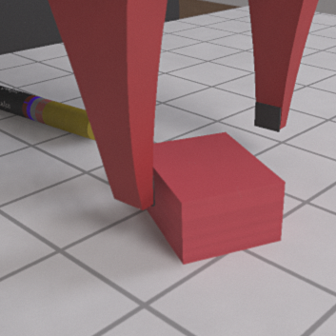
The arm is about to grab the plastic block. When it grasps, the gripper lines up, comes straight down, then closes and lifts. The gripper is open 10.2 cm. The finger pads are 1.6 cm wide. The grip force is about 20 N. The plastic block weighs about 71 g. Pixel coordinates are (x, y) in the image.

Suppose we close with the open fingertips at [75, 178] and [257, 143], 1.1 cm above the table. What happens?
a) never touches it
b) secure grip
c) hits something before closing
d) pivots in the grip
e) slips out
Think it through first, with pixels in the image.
Way in: clear.
Between the pads: nothing. They close 0.7 cm to the side of it.
Answer: a
